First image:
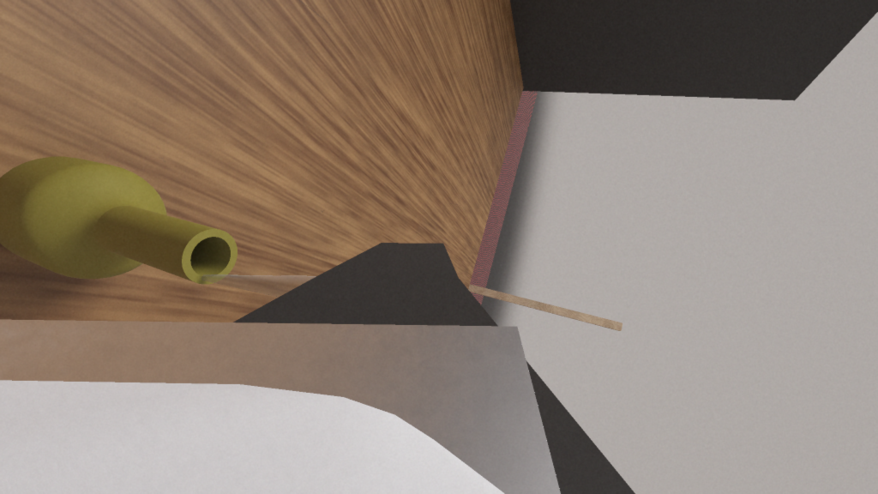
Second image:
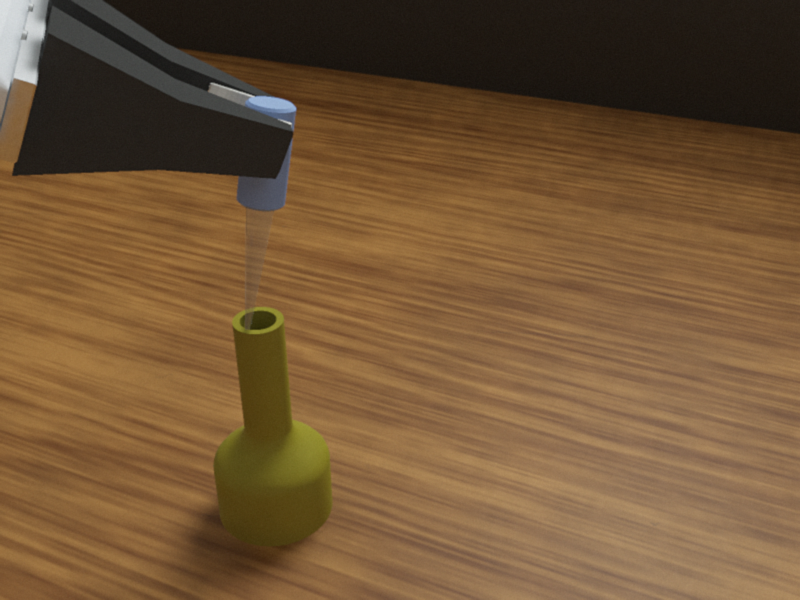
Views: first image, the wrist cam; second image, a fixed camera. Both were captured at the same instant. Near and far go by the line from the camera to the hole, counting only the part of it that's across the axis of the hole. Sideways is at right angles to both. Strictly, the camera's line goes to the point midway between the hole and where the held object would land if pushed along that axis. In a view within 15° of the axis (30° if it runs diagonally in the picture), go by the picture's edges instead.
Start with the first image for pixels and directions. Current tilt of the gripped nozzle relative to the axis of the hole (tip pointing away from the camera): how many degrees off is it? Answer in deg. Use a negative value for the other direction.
-6

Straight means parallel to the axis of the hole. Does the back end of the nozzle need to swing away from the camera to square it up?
No

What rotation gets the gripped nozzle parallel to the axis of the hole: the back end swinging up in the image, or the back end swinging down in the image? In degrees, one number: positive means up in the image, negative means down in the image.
-10
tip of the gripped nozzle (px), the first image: (204,277)
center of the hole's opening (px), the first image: (211,256)
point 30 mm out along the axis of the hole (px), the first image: (276,277)
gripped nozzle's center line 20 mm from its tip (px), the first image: (254,283)
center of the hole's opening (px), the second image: (258,320)
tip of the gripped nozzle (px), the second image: (247,328)
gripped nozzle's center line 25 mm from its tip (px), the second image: (253,267)
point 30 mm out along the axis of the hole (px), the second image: (251,249)
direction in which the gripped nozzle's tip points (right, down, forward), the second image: [-0.16, 0.89, 0.42]
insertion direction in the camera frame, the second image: [0.01, 0.86, 0.51]
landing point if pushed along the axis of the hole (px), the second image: (247,329)
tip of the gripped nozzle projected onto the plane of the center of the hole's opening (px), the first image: (203,277)
